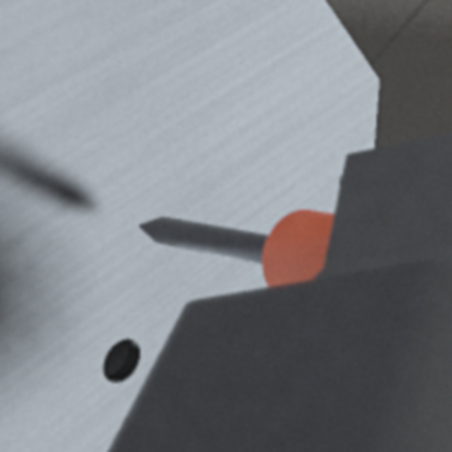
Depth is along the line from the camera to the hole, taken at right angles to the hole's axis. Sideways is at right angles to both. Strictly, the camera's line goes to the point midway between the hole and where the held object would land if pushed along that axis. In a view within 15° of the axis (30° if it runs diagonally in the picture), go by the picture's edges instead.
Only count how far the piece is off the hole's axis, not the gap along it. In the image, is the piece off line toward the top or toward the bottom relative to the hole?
Toward the top
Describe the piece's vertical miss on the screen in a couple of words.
Too far up
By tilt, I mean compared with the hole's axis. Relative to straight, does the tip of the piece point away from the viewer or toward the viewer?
away
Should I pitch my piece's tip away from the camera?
No.
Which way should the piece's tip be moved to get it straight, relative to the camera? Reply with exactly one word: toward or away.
toward
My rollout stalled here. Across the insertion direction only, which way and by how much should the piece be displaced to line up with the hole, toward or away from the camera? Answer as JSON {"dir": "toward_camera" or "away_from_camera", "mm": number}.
{"dir": "away_from_camera", "mm": 10.0}
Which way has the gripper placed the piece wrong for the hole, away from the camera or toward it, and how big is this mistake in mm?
Toward the camera, 10.0 mm.
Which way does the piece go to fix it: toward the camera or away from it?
Away from the camera, 10.0 mm.
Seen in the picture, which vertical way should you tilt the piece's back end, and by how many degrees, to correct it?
Down, 5°
